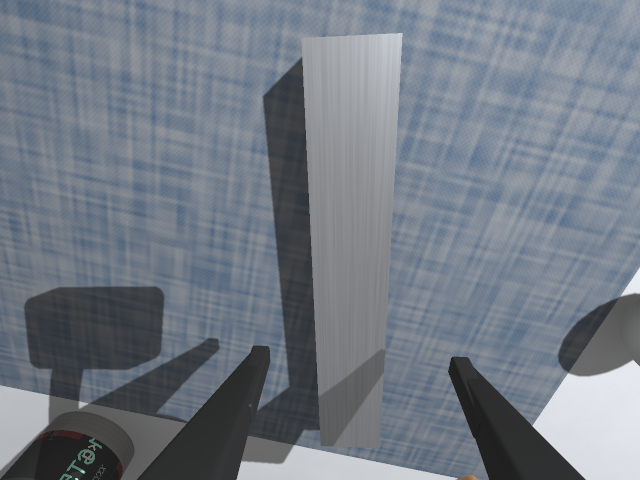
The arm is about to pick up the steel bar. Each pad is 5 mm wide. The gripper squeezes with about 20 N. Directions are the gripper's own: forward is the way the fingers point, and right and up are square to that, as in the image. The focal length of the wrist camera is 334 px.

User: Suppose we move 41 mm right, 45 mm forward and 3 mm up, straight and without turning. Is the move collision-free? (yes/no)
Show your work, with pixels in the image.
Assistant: Path of the gripper's tip: (358, 358) to (436, 295)
Height above the table: 61 mm to 16 mm
After 43 mm, a finger hits the steel bar at (330, 312).
Answer: no

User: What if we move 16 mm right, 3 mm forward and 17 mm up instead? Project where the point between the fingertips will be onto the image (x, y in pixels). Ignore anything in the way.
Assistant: (405, 320)

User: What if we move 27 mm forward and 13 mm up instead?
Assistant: (357, 293)
